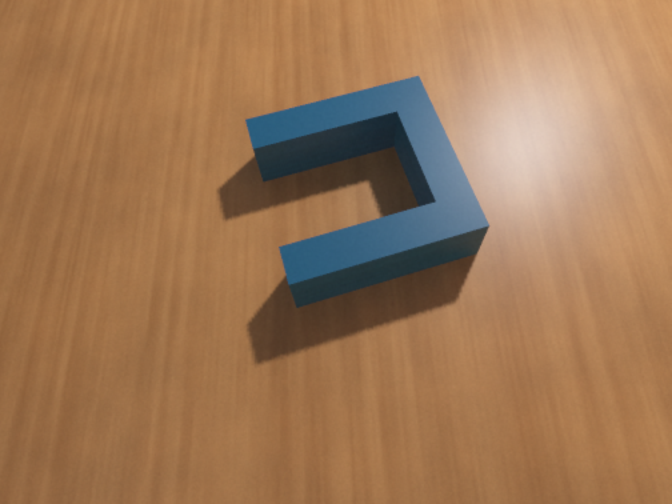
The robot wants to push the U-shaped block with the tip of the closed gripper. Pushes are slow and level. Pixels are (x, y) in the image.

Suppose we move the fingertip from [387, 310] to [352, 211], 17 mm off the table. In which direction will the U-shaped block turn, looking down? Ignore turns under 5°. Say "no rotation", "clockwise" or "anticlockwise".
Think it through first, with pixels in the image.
In the image, it goes mostly up.
The center of mass is at [376, 181].
The push's line passes left of the center of mass.
Pushing up, left of the center of mass, turns it clockwise.
Answer: clockwise
